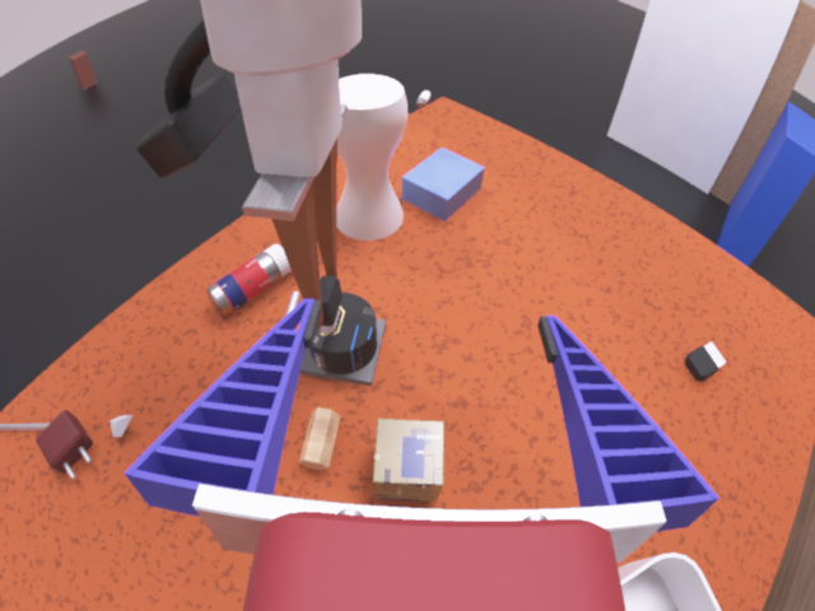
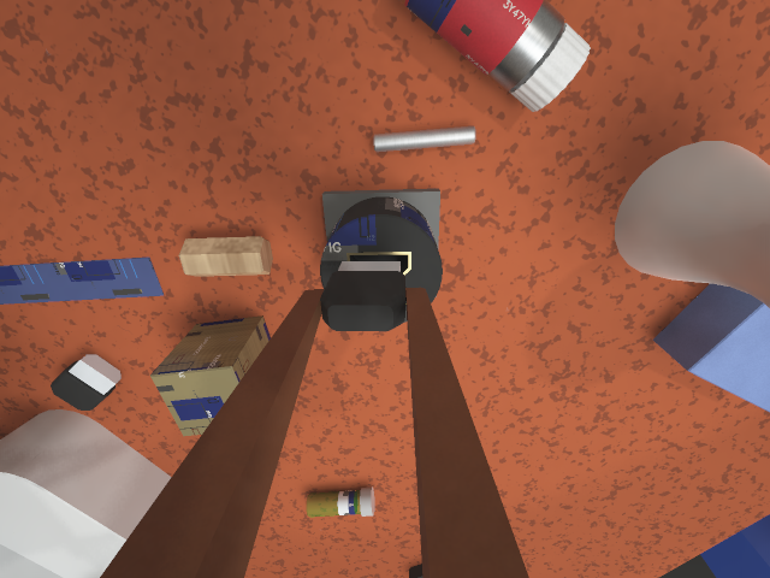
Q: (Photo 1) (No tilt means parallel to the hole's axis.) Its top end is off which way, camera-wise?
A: Toward the camera.

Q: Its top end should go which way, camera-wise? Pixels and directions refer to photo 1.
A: Away from the camera.

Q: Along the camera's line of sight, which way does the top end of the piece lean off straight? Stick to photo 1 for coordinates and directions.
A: Toward the camera

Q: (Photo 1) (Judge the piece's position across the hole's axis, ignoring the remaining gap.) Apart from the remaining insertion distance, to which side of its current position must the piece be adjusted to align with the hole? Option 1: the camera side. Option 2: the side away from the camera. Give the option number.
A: 2

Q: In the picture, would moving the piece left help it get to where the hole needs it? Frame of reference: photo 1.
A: No
